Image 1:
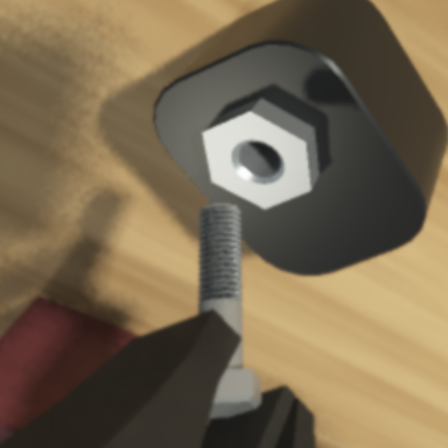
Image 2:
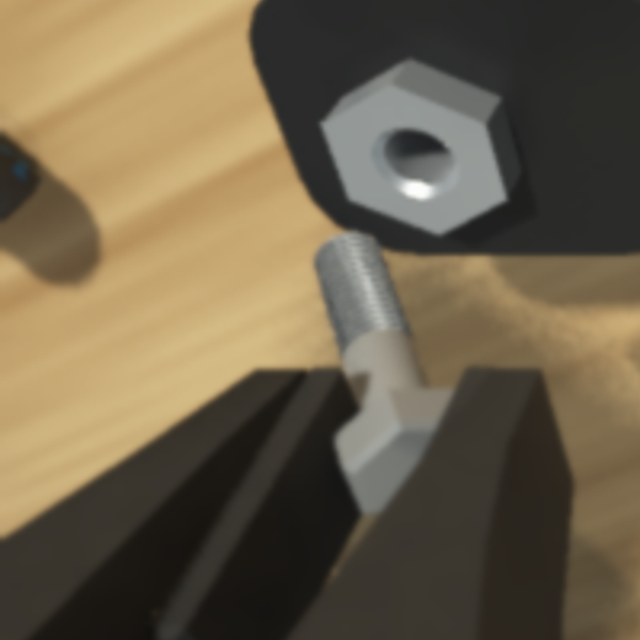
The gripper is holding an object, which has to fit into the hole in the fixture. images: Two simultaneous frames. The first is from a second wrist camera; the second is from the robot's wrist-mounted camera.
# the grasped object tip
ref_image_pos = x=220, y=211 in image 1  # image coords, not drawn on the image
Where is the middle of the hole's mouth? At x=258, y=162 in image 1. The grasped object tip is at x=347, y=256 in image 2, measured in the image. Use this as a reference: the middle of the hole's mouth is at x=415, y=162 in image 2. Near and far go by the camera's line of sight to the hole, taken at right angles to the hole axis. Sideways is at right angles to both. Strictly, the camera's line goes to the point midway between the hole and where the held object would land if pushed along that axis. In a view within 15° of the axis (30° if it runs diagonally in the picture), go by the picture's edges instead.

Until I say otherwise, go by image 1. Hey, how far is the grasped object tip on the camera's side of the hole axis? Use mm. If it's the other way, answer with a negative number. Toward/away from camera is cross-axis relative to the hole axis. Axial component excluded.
0.2
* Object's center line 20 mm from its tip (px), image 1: x=220, y=406

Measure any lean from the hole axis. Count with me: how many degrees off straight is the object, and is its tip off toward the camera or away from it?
17 degrees, toward the camera.

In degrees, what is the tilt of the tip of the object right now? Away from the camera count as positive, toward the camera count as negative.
-17°
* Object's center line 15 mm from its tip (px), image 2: x=396, y=406
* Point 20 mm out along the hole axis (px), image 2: x=279, y=366
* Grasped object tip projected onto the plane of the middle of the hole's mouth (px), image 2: x=410, y=162
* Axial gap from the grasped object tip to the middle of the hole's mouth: 10.2 mm
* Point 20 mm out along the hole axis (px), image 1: x=181, y=275
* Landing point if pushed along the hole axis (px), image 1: x=255, y=159

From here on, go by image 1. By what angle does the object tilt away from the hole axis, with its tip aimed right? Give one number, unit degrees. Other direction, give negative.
-28

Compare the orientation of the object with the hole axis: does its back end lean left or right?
Right
